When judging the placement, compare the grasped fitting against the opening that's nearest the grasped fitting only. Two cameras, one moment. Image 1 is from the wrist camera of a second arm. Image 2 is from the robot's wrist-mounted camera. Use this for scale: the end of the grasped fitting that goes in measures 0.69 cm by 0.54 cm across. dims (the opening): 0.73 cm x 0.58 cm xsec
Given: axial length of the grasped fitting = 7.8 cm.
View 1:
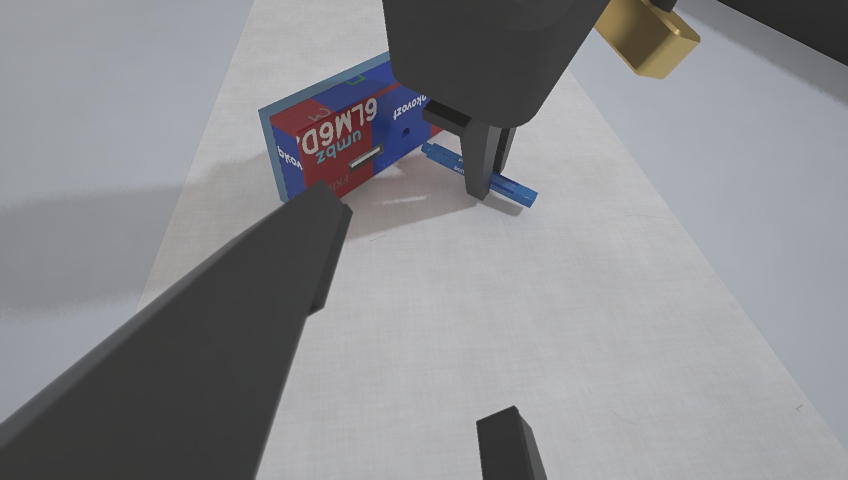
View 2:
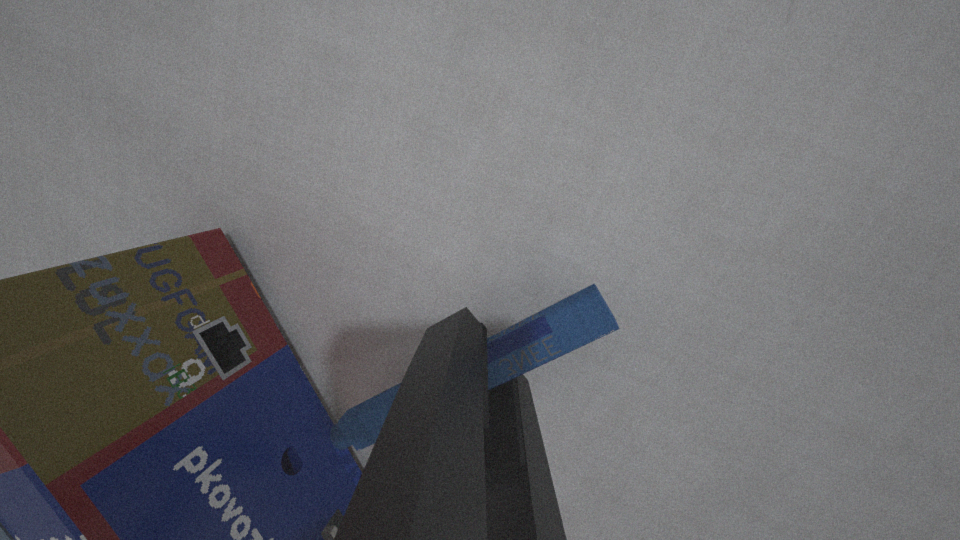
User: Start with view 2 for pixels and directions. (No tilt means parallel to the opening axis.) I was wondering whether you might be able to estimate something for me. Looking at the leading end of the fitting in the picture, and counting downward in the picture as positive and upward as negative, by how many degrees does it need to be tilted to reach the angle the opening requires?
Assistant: -10°

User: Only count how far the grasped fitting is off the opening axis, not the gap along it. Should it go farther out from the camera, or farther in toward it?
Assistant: Farther in toward the camera, 3.0 mm.

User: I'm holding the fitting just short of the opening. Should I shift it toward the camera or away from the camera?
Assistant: I should shift it toward the camera.

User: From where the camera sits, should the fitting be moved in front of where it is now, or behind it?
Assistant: in front

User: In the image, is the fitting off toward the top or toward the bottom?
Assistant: Top
